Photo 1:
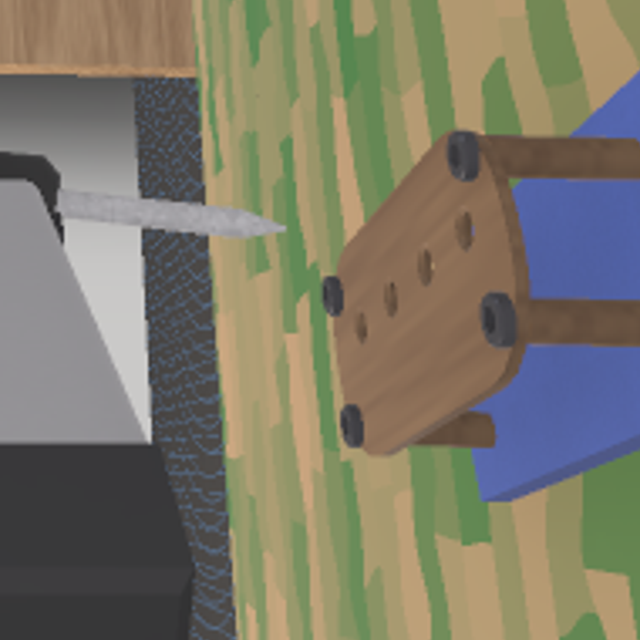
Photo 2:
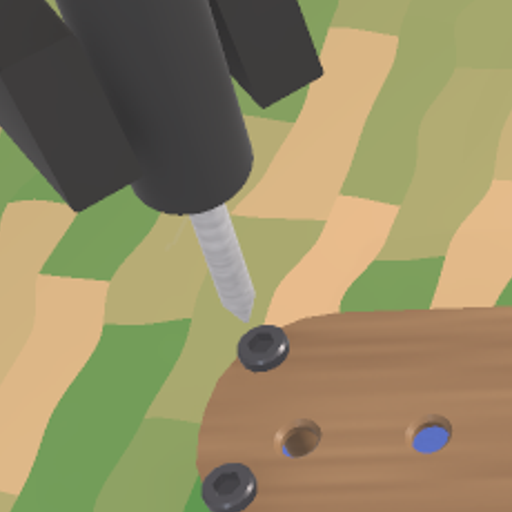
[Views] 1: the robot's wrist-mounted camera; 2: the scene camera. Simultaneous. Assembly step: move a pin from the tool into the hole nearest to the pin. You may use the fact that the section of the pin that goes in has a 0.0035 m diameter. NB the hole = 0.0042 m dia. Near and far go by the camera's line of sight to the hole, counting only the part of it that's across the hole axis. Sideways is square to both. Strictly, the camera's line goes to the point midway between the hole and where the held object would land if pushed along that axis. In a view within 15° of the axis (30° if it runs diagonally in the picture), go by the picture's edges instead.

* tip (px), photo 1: (285, 228)
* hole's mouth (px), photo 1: (464, 228)
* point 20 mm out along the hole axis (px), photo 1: (295, 224)
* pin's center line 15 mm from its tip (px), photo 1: (158, 214)
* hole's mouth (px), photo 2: (297, 438)
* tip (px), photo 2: (246, 321)
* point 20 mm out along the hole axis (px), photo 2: (249, 332)
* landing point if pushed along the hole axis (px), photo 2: (297, 434)
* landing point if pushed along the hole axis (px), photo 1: (465, 233)
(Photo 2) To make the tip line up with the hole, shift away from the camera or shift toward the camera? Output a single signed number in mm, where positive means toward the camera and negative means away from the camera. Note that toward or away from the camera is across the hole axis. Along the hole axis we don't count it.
0.5
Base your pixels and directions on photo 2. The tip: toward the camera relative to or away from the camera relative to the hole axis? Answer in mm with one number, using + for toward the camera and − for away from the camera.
-0.5
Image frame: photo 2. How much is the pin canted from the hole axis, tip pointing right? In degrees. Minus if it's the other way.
-2
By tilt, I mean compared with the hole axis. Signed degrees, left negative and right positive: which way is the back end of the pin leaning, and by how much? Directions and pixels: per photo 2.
+2°
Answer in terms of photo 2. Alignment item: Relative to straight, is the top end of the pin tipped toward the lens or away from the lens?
The top end is tipped 10° toward the lens.
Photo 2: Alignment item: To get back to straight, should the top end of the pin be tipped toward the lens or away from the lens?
The top end should be tipped 10° away from the lens.
